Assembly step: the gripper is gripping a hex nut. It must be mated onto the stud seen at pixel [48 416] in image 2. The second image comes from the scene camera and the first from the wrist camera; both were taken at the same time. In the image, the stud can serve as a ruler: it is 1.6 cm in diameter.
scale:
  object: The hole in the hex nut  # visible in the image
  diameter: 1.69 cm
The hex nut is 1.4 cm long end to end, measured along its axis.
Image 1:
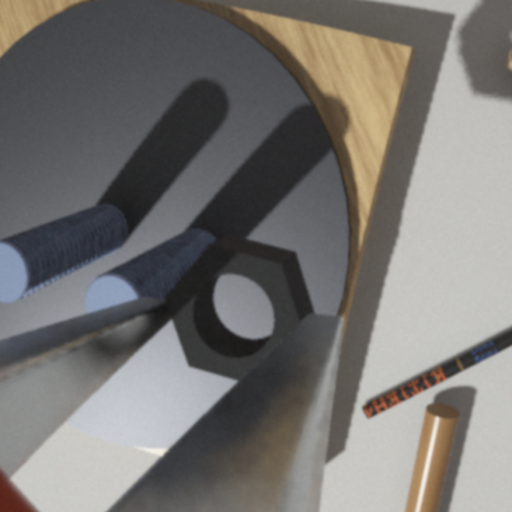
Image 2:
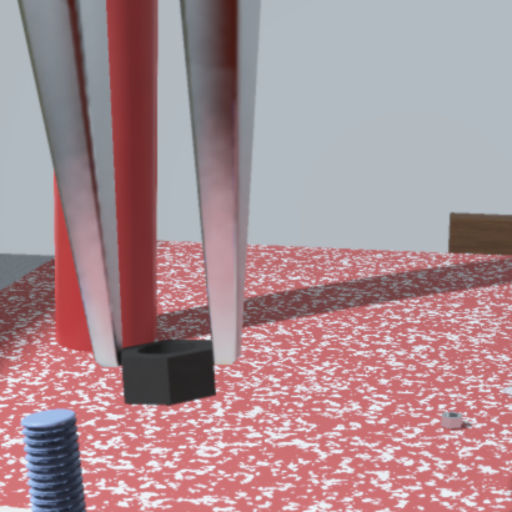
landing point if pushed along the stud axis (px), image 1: [256, 295]
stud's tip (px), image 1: [112, 306]
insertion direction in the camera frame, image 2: [0.07, 0.99, 0.13]
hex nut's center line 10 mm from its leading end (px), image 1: [237, 312]
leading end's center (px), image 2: [170, 394]
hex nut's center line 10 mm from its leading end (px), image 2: [168, 360]
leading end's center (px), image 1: [251, 300]
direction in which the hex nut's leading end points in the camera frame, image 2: [0.05, 0.99, 0.09]
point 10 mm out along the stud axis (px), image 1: [92, 319]
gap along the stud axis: 3.9 mm
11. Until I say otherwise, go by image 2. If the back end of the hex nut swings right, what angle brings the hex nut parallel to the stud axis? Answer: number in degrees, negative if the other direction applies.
-1
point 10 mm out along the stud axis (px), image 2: [44, 382]
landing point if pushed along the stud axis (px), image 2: [171, 407]
